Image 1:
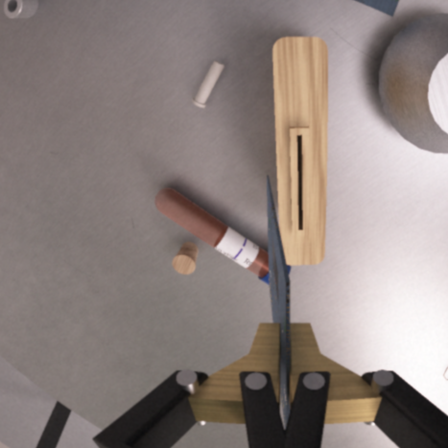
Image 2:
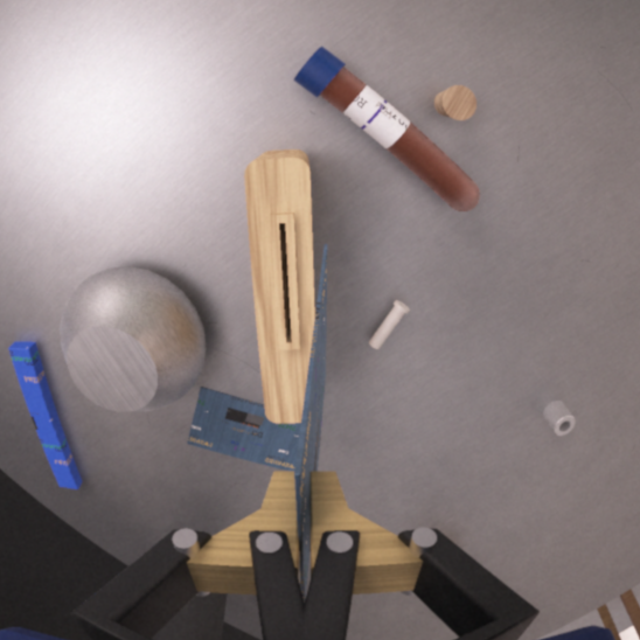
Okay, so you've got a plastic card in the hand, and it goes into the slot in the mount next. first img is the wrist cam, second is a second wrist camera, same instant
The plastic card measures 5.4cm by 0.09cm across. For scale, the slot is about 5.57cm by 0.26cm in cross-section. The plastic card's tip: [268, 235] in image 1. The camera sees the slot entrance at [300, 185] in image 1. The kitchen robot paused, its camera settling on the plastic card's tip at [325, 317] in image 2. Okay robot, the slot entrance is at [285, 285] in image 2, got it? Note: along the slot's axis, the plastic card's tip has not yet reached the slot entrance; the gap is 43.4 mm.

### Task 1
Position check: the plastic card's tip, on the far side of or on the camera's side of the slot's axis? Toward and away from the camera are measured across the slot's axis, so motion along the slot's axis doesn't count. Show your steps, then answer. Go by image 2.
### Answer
Image 2: leading end at [325, 317], slot at [285, 285]
Image 1: leading end at [268, 235], slot at [300, 185]
Let g be the gap along the axis, d the offset away from image 2's camera, and s the offset to the right in image 2
s ≈ 15.1 mm
In image 2 it looks 9.1 mm out along the axis: 0.36 g + 0.93 d - 0.1 s = 9.1
In image 1 it looks 20.3 mm out along the axis: 0.4 g - 0.91 d - 0.11 s = 20.3
Solving: g = 43.0 mm, d = -5.2 mm
=> camera's side
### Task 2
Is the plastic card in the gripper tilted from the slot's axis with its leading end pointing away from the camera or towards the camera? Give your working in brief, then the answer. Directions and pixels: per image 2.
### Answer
Leading end at [325, 317]
50 mm back along its center line: [314, 425]
If it were straight, that would be at [333, 405]
The difference has a component of 21.8 px away from the camera
At about 3.22 px/mm, that's 21.8 / 3.22 = 6.8 mm
Its back end leans asin(6.8 / 50) = 8° that way, so its leading end points towards the camera
=> towards
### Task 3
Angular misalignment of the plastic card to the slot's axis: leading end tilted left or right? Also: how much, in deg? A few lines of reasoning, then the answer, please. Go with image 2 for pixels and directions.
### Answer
Leading end at [325, 317]
50 mm back along its center line: [314, 425]
If it were straight, that would be at [333, 405]
The difference has a component of 17.9 px left
At about 4.07 px/mm, that's 17.9 / 4.07 = 4.4 mm
Its back end leans asin(4.4 / 50) = 5° that way, so its leading end points right
=> 5° right
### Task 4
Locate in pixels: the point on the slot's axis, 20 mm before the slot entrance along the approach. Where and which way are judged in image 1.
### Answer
[301, 201]
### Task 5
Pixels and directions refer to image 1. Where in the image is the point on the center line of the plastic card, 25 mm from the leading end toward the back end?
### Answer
[272, 261]
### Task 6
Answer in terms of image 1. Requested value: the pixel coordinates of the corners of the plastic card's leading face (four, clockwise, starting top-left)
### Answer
[266, 178], [268, 178], [271, 285], [269, 285]
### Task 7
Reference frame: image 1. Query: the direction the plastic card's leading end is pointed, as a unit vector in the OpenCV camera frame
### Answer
[-0.09, -0.33, 0.94]
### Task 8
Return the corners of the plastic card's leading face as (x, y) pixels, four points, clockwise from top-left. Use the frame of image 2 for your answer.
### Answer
[324, 247], [327, 247], [325, 375], [323, 375]
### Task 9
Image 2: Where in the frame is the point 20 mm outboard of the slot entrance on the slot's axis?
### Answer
[283, 304]
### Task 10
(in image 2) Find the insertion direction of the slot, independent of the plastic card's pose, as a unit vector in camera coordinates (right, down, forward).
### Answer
[0.00, -0.45, 0.89]
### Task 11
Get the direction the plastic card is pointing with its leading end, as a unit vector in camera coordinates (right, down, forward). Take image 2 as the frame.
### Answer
[0.09, -0.57, 0.82]
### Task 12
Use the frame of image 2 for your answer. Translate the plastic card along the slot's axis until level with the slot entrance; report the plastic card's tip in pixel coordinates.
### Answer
[320, 274]
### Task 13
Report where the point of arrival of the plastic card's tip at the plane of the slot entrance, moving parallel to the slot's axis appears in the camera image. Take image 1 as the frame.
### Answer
[272, 193]
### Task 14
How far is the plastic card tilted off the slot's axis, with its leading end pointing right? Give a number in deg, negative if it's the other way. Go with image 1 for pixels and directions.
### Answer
-5
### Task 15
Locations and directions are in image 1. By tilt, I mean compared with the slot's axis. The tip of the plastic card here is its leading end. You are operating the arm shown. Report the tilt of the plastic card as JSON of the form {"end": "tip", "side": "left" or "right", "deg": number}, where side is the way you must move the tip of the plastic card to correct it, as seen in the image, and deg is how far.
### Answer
{"end": "tip", "side": "right", "deg": 5}
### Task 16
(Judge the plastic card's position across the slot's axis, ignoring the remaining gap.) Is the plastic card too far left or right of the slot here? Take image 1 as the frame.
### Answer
left
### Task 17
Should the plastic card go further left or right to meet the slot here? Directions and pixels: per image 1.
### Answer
right
